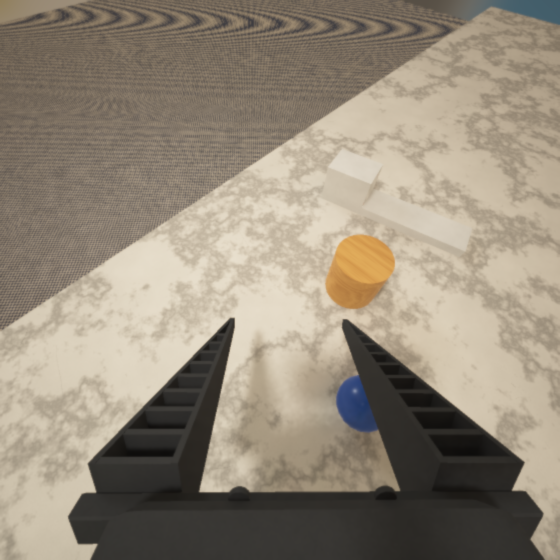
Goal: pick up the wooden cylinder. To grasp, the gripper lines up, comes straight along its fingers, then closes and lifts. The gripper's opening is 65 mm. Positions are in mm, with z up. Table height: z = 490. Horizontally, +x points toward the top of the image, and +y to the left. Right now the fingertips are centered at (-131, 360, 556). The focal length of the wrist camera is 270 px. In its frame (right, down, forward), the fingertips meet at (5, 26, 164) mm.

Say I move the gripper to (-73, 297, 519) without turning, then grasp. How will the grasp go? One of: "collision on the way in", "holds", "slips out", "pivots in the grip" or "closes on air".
holds

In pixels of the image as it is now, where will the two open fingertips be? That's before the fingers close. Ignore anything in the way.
(322, 273) and (399, 274)

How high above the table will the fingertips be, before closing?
29 mm

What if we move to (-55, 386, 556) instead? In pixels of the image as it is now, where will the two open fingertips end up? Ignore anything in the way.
(209, 224) and (296, 226)

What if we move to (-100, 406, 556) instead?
(168, 276) and (267, 278)

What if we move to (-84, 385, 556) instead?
(204, 257) and (298, 258)

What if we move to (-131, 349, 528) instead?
(255, 337) and (349, 337)

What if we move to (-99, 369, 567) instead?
(223, 267) and (326, 269)

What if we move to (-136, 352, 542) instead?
(250, 337) and (351, 338)
